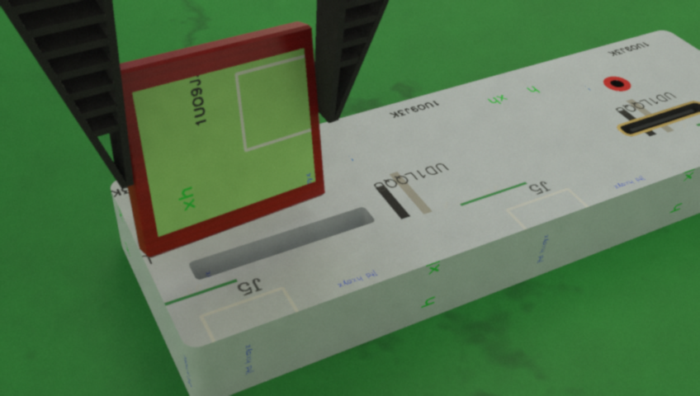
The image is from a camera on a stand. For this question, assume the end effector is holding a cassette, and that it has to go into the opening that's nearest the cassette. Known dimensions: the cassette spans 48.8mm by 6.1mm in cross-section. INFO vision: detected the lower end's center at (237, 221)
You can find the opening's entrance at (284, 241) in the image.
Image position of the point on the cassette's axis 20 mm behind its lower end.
(227, 145)
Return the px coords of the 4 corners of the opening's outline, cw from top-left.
(187, 262), (364, 206), (376, 221), (196, 280)
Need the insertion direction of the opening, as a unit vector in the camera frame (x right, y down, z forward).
[-0.03, 0.76, 0.64]
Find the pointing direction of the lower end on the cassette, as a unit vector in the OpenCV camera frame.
[0.06, 0.90, 0.44]
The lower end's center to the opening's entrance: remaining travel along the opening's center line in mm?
10 mm
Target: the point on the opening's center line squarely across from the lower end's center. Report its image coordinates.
(283, 210)
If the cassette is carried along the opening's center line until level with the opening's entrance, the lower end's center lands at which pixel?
(239, 252)
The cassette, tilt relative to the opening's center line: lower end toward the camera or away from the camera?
toward
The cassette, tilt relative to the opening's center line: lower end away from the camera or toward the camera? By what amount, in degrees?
toward, 14.5 degrees
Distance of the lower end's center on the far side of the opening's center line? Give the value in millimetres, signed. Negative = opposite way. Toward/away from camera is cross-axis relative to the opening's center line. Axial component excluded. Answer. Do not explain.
-3
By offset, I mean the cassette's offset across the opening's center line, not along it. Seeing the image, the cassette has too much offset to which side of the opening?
The left
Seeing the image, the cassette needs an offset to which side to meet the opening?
The right
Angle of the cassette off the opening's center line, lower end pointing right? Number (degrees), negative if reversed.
3.4
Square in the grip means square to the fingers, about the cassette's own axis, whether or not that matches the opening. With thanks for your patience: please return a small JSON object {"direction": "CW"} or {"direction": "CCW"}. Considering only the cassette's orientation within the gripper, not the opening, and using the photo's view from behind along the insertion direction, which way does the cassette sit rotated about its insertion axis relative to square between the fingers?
{"direction": "CCW"}
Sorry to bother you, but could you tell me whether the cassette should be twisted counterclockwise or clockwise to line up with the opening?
Clockwise
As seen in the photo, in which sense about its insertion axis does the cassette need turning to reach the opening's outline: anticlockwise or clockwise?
clockwise
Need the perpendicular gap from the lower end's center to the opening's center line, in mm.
12 mm
